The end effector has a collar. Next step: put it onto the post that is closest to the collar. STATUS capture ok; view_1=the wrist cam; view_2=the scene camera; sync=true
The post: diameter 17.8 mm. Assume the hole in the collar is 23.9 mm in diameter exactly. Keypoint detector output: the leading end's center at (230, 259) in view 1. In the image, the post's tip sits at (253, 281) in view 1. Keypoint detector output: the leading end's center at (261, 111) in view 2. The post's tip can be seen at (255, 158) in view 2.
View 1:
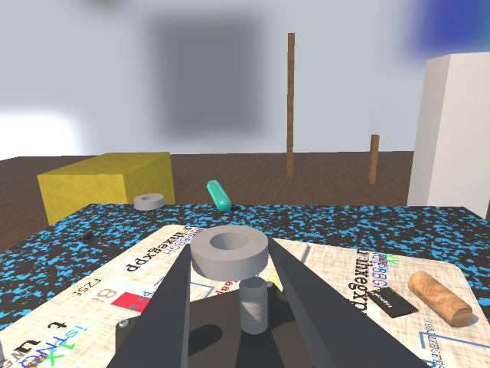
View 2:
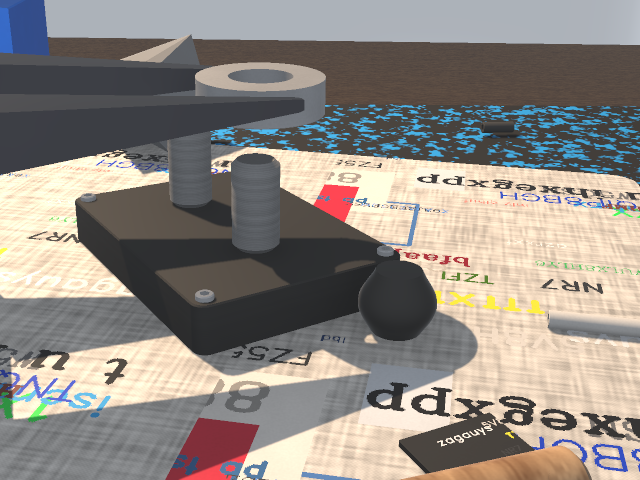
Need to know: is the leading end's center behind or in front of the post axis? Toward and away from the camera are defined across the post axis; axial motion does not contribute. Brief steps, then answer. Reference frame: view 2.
View 2: leading end at (261, 111), post at (255, 158)
View 1: leading end at (230, 259), post at (253, 281)
Let g be the gap along the axis, d the offset away from view 2's camera, and s the offset to the right in view 2
s ≈ 2.0 mm
In view 2 it looks 17.2 mm out along the axis: 0.96 g + 0.29 d = 17.2
In view 1 it looks -13.9 mm across the axis (right is positive): -0.99 d + 0.12 s = -13.9
Solving: g = 13.6 mm, d = 14.3 mm
Answer: behind
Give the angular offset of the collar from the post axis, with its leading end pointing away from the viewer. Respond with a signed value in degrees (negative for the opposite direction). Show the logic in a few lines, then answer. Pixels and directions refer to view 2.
If it were straight, the collar would be seen about 76° from end-on
It's seen about 75° from end-on
Its top leans 76 - 75 = 1° toward the viewer, so its leading end points away from the viewer
Answer: 1
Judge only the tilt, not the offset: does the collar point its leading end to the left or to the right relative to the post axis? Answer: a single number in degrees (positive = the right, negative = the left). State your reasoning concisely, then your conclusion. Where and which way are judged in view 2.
Leading end at (261, 111)
10 mm back along its center line: (260, 85)
If it were straight, that would be at (261, 85)
The difference has a component of 0.2 px to the left
At about 2.74 px/mm, that's 0.2 / 2.74 = 0.1 mm
Its top leans asin(0.1 / 10) = 1° that way, so its leading end points to the right
Answer: 1
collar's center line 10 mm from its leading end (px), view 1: (229, 245)
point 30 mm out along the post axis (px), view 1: (251, 238)
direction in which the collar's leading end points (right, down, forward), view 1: [0.02, 0.95, 0.31]
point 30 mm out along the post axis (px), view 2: (255, 75)
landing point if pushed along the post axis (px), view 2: (261, 147)
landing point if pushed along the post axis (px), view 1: (231, 278)
